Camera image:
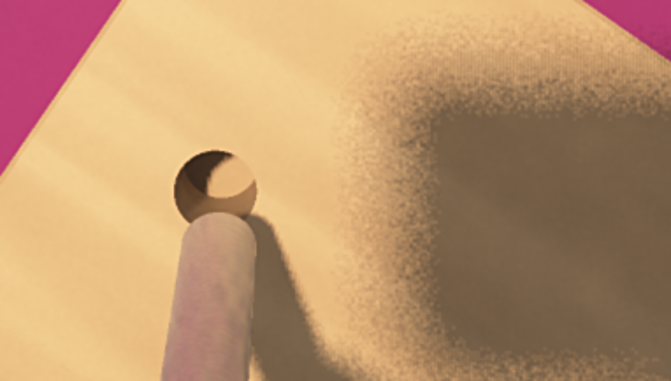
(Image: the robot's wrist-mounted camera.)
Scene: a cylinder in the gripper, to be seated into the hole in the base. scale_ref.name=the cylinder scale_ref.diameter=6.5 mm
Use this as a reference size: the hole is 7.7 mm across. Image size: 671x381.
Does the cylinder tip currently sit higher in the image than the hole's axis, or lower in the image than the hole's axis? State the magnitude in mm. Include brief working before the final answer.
Tip at (219, 246), hole at (215, 191)
Gap along the axis ≈ 9.4 mm
Pushed straight in, it lands at (223, 220)
Its miss has a component of 28.9 px down in the image
Scale that way ≈ 10.61 px/mm
Offset = 28.9 / 10.61 = 2.7 mm
So: Lower, 2.7 mm

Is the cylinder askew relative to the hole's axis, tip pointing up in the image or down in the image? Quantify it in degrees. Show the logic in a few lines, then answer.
Tip at (219, 246)
20 mm back along its center line: (205, 369)
If it were straight, that would be at (207, 316)
The difference has a component of 54.4 px down in the image
At about 13.13 px/mm, that's 54.4 / 13.13 = 4.1 mm
Its tail end leans asin(4.1 / 20) = 12° that way, so its tip points up in the image
So: Up, 12°

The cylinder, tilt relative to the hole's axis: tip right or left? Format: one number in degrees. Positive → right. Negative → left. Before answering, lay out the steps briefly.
Tip at (219, 246)
20 mm back along its center line: (205, 369)
If it were straight, that would be at (207, 316)
The difference has a component of 2.3 px left
At about 13.5 px/mm, that's 2.3 / 13.5 = 0.2 mm
Its tail end leans asin(0.2 / 20) = 1° that way, so its tip points right
So: 1
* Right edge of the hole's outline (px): (256, 190)
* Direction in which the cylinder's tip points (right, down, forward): [-0.05, -0.28, 0.96]
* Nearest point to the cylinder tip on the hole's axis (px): (210, 215)
